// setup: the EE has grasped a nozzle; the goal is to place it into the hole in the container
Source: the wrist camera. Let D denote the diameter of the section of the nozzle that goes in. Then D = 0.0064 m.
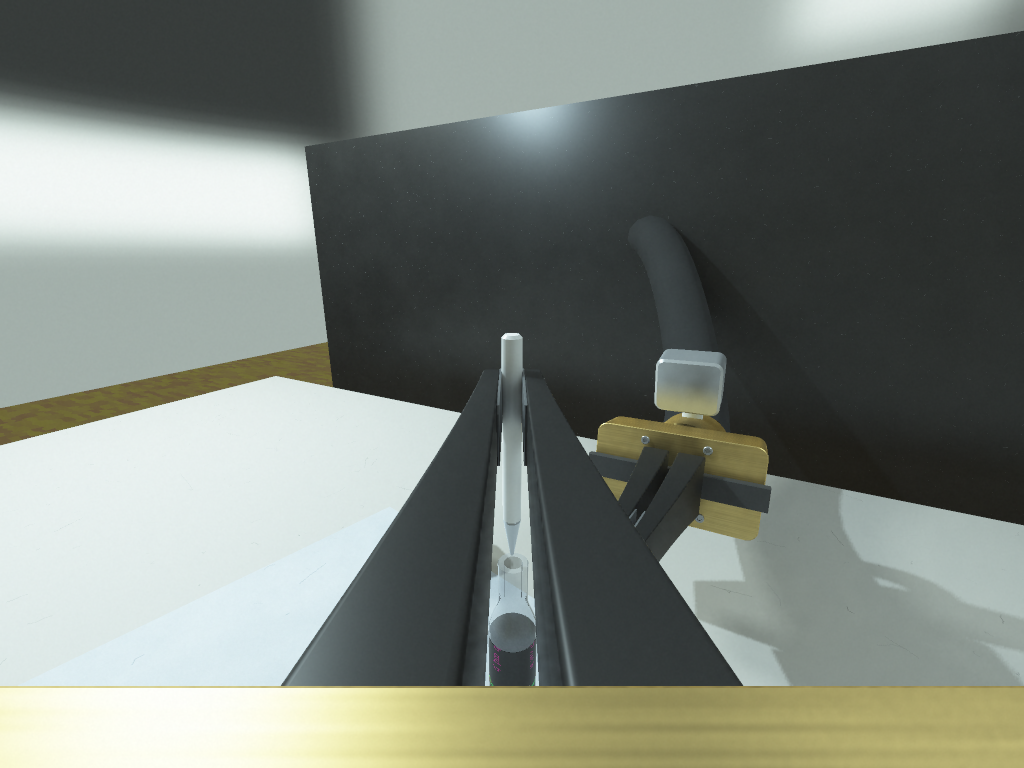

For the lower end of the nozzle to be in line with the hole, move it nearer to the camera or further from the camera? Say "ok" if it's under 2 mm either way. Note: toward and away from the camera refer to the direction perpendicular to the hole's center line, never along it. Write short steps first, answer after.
Tip at (511,554), hole at (513,562)
Gap along the axis ≈ 4.3 mm
Pushed straight in, it lands at (511,563)
Its miss has a component of 1.1 px nearer to the camera
Scale that way ≈ 1.8 px/mm
Offset = 1.1 / 1.8 = 0.6 mm
=> ok
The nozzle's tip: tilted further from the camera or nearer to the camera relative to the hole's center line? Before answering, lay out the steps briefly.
If it were straight, the nozzle would be seen about 52° from end-on
It's seen about 50° from end-on
Its top leans 52 - 50 = 2° nearer to the camera, so its tip points further from the camera
=> Further
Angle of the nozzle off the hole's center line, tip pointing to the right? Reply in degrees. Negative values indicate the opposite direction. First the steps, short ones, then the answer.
Tip at (511,554)
50 mm back along its center line: (511,431)
If it were straight, that would be at (512,429)
The difference has a component of 0.5 px to the left
At about 2.96 px/mm, that's 0.5 / 2.96 = 0.2 mm
Its top leans asin(0.2 / 50) = 0° that way
=> 0
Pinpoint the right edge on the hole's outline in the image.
(522,562)
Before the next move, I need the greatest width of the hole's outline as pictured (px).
19 px
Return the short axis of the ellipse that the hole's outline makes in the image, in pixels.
13 px
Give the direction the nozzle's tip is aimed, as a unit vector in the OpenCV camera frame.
[0.00, 0.95, 0.32]
